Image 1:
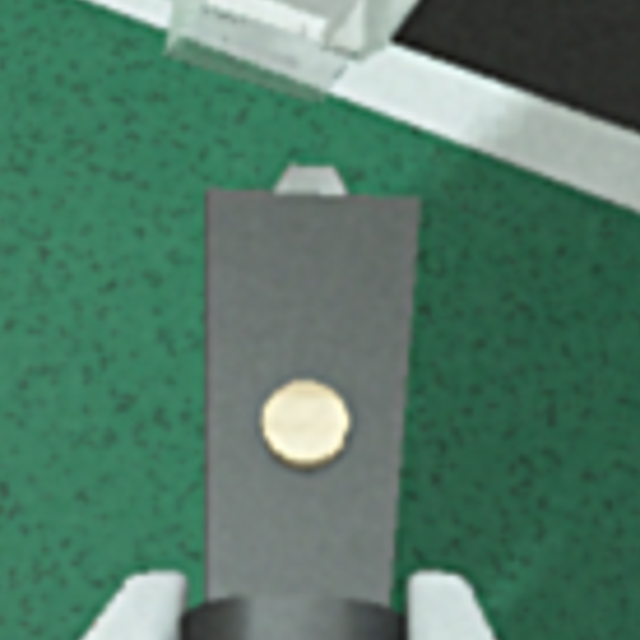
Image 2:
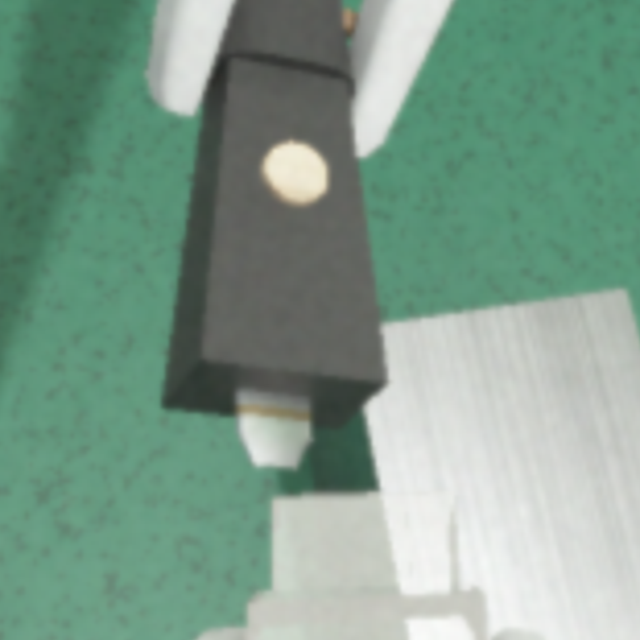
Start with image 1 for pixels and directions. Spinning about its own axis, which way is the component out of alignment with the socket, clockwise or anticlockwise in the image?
It's out anticlockwise.
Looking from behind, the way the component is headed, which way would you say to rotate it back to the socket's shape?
Clockwise.
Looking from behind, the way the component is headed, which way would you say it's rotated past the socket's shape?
Counterclockwise.
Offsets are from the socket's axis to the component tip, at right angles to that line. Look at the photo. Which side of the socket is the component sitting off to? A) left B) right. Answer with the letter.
B
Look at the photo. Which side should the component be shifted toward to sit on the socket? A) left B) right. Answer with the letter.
A
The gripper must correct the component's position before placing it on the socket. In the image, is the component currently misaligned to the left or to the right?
To the right
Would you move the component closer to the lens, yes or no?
Yes
